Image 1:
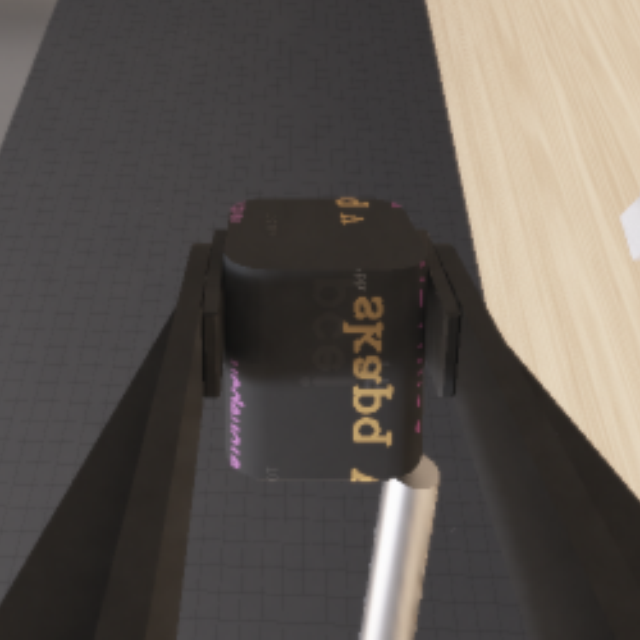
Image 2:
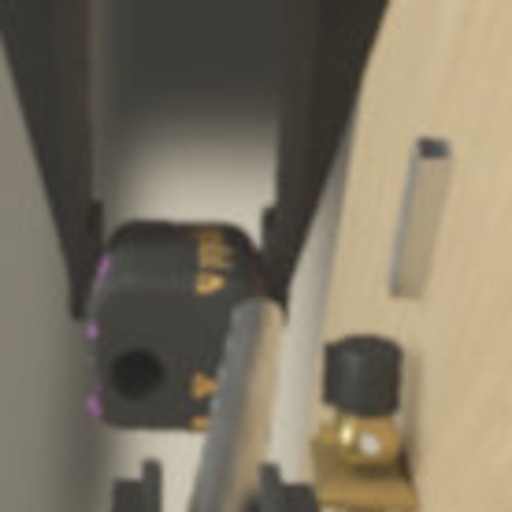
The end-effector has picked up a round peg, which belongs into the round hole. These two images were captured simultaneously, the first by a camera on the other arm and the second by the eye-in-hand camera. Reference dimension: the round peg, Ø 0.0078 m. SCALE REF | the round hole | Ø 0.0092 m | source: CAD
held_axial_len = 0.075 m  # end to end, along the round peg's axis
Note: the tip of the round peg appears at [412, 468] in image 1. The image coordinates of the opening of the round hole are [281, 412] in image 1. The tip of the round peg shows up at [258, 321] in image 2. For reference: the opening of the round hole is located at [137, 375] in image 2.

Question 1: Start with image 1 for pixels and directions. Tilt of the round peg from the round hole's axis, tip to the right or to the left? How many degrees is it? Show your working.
Tip at [412, 468]
20 mm back along its center line: [393, 590]
If it were straight, that would be at [409, 592]
The difference has a component of 15.8 px to the left
At about 6.82 px/mm, that's 15.8 / 6.82 = 2.3 mm
Its tail end leans asin(2.3 / 20) = 7° that way, so its tip points to the right
Final answer: 7° right
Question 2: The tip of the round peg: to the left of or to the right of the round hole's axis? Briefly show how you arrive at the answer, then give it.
Tip at [412, 468], round hole at [281, 412]
Gap along the axis ≈ 1.3 mm
Pushed straight in, it lands at [412, 460]
Its miss has a component of 132.0 px to the right
Scale that way ≈ 6.56 px/mm
Offset = 132.0 / 6.56 = 20.1 mm
Final answer: right
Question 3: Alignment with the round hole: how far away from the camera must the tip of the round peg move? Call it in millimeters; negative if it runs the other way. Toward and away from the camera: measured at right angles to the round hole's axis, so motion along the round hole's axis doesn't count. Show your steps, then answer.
Image 1: tip at [412, 468], round hole at [281, 412]
Image 2: tip at [258, 321], round hole at [137, 375]
Let g be the gap along the axis, d the offset away from image 1's camera, and s the offset to the right in image 1
s ≈ 20.1 mm
In image 1 it looks 7.1 mm out along the axis: 0.82 g - 0.57 d + 0.06 s = 7.1
In image 2 it looks -11.3 mm out along the axis: 0.44 g + 0.87 d - 0.22 s = -11.3
Solving: g = 1.3 mm, d = -8.5 mm
Final answer: 8.5
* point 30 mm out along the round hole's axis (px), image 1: [280, 580]
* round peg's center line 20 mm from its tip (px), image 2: [248, 378]
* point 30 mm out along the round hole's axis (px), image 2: [121, 475]
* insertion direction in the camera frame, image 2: [0.08, -0.27, 0.96]
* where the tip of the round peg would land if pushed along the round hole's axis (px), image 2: [258, 318]
